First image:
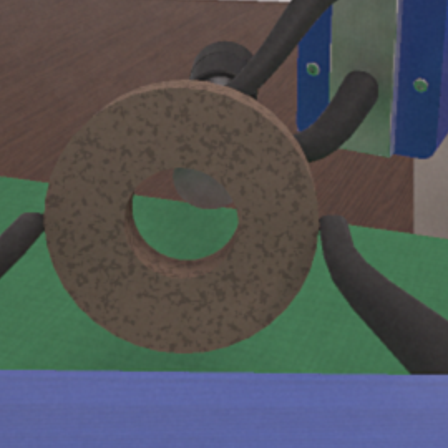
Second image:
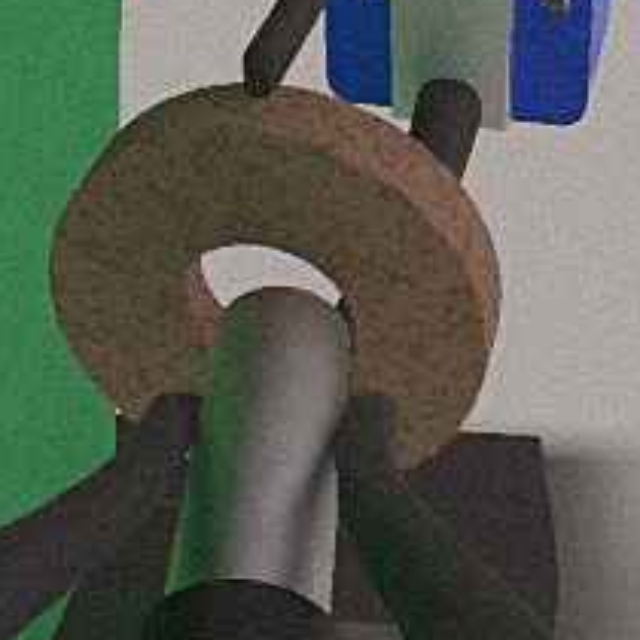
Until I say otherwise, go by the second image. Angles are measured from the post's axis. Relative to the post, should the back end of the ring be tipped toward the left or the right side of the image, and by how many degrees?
Toward the left side, 11 degrees
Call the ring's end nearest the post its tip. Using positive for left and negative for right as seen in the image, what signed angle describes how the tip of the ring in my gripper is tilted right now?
11°
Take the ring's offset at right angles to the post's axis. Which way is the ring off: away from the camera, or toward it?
away
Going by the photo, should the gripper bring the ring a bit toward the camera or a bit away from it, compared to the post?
A bit toward the camera, 4.6 mm.
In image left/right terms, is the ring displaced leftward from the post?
Yes
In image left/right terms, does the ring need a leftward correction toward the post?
No
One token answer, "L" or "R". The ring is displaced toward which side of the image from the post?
L
